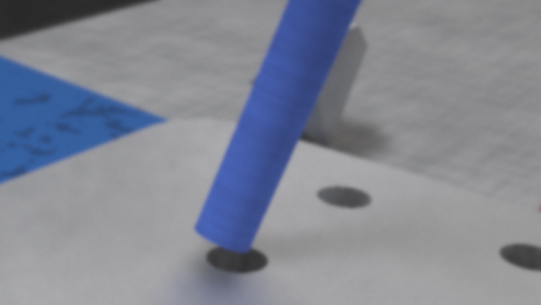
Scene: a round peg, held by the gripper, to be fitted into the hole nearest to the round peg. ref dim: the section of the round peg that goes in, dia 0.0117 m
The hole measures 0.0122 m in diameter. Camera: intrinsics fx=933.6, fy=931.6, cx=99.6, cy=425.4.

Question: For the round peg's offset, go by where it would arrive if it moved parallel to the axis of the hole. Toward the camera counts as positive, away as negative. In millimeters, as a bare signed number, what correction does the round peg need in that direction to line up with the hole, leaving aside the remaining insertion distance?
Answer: 1.3
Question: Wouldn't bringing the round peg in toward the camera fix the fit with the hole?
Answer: Yes
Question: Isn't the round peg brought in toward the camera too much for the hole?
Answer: No
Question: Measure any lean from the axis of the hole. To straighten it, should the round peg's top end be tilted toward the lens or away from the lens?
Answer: Toward the lens, 10 degrees.
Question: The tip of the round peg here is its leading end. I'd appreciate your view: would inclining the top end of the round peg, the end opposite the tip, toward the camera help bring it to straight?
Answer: Yes
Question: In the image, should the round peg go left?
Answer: No
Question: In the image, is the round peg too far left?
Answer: Yes
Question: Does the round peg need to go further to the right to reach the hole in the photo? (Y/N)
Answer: Y
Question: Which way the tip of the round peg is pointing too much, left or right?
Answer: It points too much to the left.
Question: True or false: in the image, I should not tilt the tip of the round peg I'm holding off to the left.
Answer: True
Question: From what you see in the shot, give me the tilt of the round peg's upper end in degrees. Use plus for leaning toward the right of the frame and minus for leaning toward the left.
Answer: 16°
